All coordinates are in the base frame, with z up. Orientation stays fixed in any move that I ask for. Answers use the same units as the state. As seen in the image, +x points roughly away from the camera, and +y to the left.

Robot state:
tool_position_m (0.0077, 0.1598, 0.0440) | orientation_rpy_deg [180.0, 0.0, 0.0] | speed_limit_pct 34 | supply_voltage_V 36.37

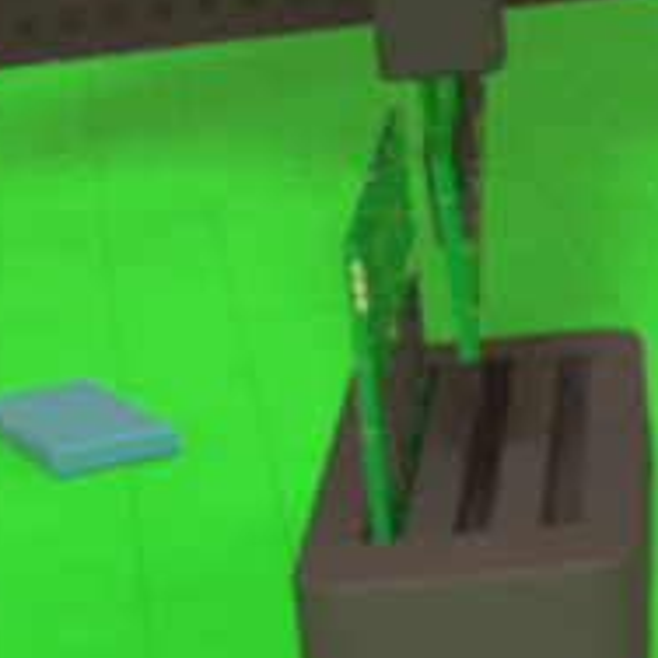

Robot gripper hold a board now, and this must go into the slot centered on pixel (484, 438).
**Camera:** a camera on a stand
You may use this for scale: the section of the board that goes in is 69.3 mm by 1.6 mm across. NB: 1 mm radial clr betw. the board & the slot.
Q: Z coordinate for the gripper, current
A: 0.0440 m
